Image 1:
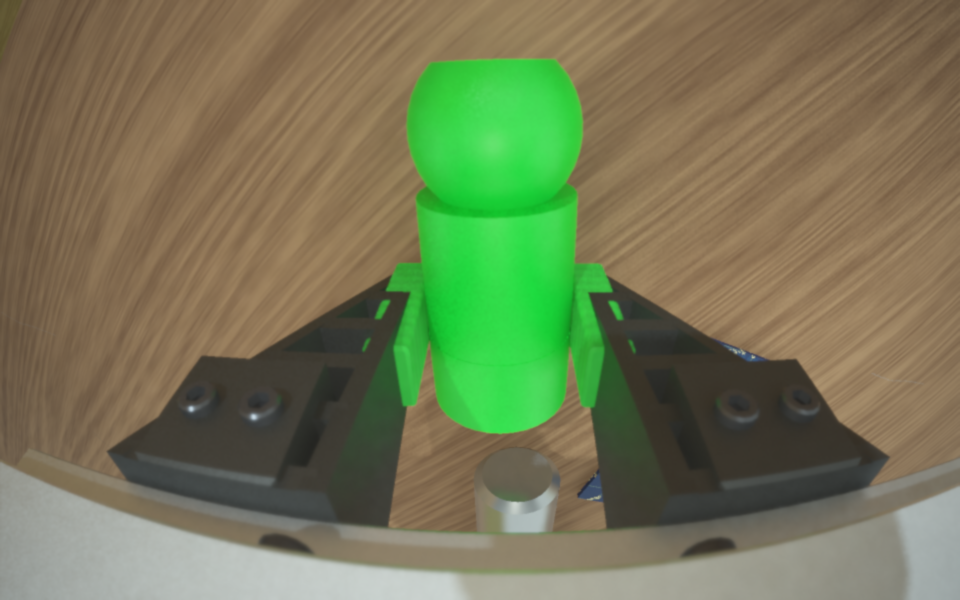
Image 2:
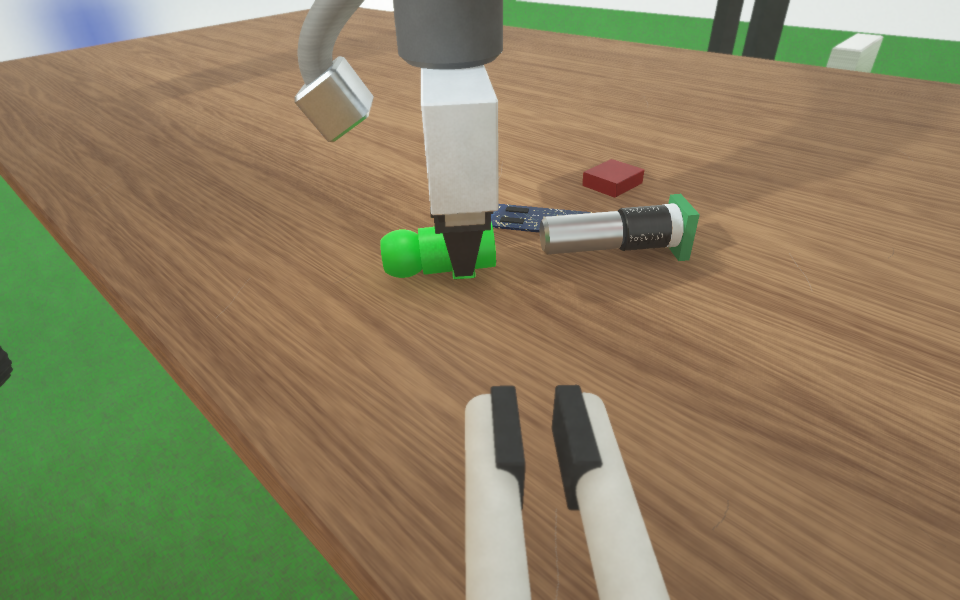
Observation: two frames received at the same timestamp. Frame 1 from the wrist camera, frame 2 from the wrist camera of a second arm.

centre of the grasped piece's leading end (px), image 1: (500, 387)
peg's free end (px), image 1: (517, 473)
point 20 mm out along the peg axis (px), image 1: (520, 413)
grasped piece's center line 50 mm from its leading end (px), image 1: (494, 113)
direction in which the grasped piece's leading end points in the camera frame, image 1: [0.03, 0.87, 0.49]
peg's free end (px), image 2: (542, 236)
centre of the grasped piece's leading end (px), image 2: (493, 243)
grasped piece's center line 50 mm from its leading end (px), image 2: (398, 254)
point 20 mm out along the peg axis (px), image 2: (505, 239)
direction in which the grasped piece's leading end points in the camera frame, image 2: [0.99, -0.12, 0.05]
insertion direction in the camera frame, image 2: [1.00, -0.09, 0.05]
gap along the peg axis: 27 mm
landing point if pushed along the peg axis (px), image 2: (543, 239)
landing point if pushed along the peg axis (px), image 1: (500, 474)
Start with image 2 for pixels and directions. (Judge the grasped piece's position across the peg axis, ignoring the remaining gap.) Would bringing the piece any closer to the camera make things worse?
Yes
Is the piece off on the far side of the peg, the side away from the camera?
No
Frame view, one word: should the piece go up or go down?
up
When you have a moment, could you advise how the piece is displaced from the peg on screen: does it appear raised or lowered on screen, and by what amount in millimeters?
Lowered, 2 mm
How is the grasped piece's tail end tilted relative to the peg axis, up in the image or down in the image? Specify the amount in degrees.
down, 2°
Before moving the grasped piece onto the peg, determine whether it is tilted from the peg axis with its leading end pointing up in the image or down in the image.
up
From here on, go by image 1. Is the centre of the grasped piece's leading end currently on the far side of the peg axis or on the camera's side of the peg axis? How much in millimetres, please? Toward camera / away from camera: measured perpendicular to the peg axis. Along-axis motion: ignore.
0 mm
